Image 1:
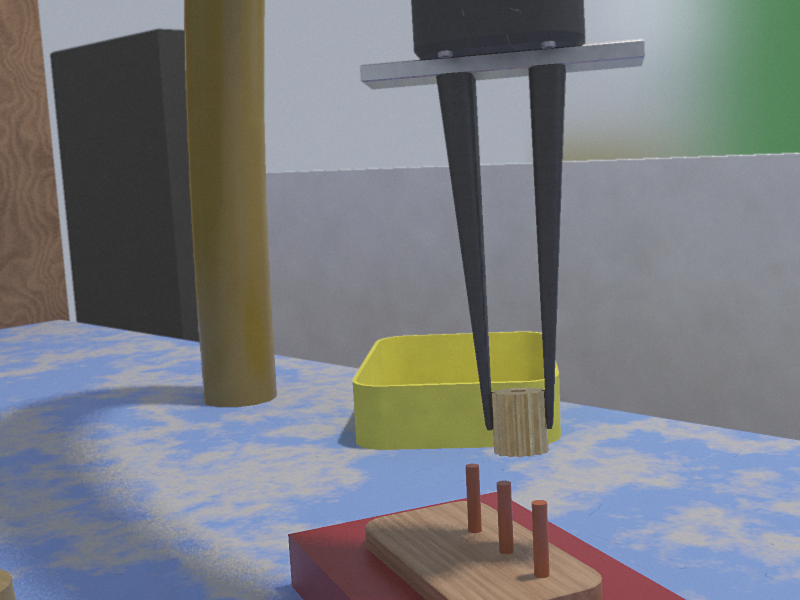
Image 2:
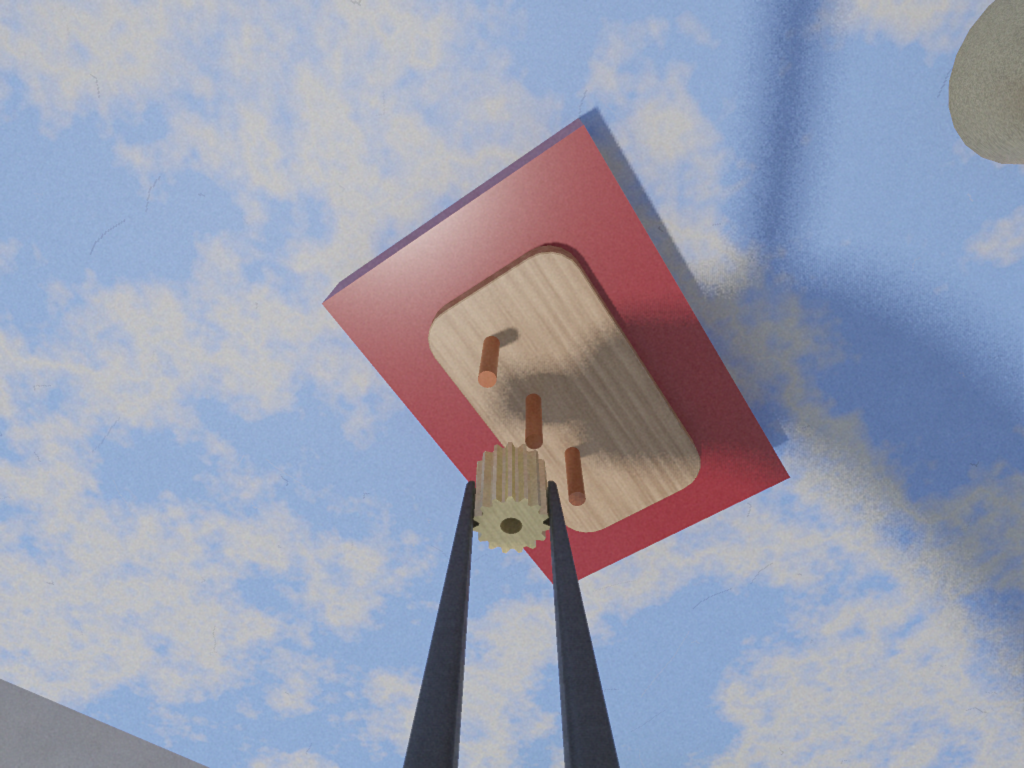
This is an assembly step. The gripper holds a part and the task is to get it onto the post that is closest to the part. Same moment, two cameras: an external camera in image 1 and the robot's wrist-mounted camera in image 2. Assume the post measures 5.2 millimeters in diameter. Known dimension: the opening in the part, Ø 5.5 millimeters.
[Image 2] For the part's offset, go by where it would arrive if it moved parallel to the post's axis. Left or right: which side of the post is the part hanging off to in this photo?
left
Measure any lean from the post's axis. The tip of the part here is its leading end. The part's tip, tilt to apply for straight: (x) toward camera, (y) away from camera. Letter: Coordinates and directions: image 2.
y
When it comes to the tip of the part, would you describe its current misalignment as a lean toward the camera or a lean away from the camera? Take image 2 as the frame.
Toward
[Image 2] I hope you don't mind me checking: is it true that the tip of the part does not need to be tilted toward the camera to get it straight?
Yes
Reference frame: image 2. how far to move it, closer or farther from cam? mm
closer, 2.8 mm
